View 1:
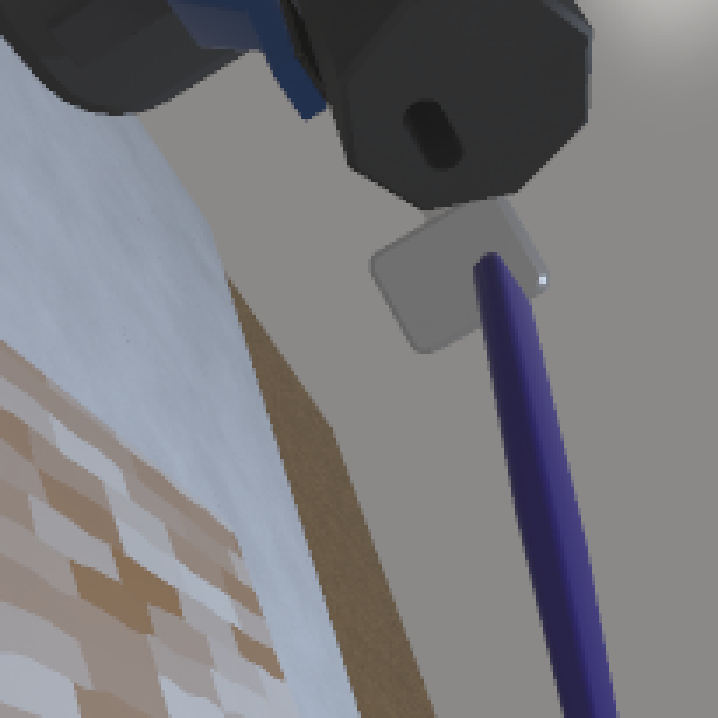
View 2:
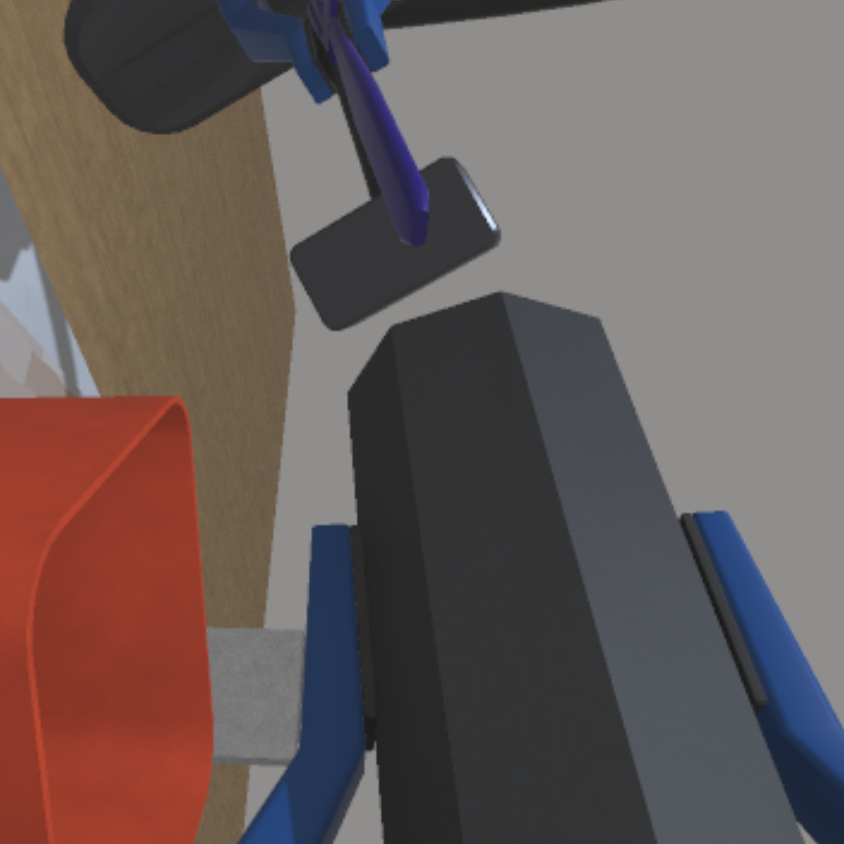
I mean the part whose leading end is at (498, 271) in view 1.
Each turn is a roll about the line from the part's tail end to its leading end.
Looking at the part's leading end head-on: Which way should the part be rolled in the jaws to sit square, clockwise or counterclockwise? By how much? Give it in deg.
Counterclockwise, 32 degrees

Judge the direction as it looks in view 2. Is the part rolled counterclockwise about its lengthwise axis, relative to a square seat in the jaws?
No

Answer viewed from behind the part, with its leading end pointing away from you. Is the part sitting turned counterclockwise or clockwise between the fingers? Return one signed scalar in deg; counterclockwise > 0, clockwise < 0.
+32

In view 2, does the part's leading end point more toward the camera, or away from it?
Toward

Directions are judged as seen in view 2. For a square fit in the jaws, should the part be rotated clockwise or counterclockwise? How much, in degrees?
Counterclockwise, 32 degrees
